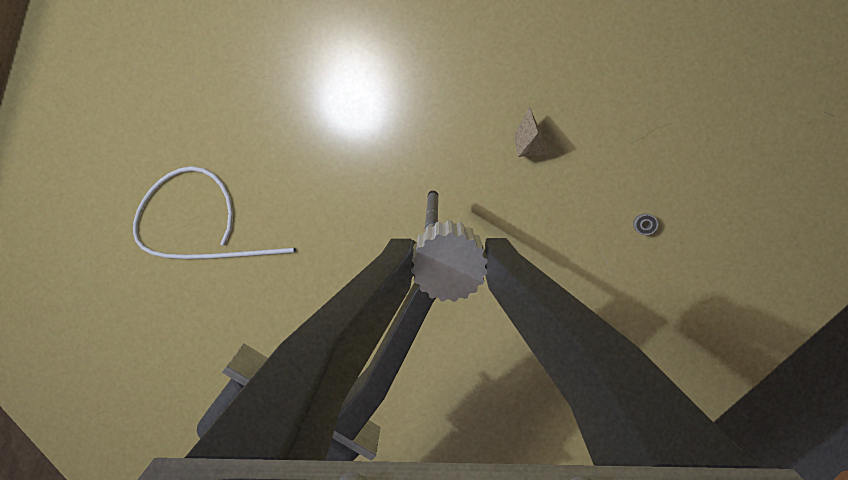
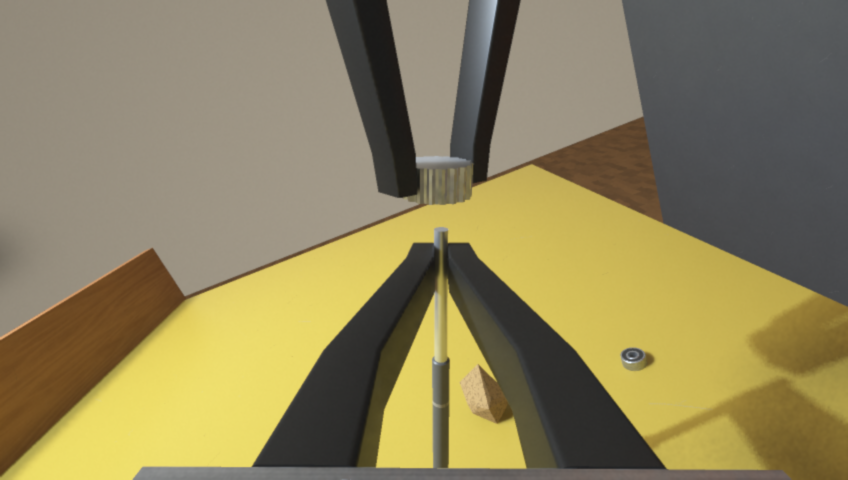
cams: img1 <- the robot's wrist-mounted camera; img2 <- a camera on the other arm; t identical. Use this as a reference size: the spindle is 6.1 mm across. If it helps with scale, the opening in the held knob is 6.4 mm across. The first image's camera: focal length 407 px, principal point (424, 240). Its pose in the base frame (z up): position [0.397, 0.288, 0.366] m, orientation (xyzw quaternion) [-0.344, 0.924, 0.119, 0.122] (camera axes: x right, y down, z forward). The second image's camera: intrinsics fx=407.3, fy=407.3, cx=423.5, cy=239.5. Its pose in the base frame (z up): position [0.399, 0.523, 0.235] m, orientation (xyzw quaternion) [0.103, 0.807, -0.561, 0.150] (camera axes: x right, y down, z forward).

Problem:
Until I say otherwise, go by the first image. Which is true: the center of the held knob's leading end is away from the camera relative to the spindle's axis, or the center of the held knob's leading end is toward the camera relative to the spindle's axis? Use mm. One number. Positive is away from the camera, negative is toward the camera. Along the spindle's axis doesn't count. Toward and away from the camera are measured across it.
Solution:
-14.4

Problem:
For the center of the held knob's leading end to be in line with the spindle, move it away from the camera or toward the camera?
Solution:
Away

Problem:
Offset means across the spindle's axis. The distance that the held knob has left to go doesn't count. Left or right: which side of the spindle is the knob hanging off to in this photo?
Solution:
right
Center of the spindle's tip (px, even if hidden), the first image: (428, 272)
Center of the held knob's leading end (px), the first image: (448, 253)
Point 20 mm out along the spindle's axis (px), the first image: (427, 292)
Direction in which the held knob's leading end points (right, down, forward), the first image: [0.03, -0.38, 0.93]
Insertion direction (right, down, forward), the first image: [0.04, -0.36, 0.93]
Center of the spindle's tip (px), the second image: (441, 229)
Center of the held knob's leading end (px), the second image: (436, 195)
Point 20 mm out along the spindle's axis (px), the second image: (441, 183)
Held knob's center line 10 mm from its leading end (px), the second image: (436, 173)
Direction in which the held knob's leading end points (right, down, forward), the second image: [-0.01, 0.93, 0.36]
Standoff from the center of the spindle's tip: 10.6 mm
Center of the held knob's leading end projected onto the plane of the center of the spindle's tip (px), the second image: (436, 217)
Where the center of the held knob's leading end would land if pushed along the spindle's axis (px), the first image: (447, 245)
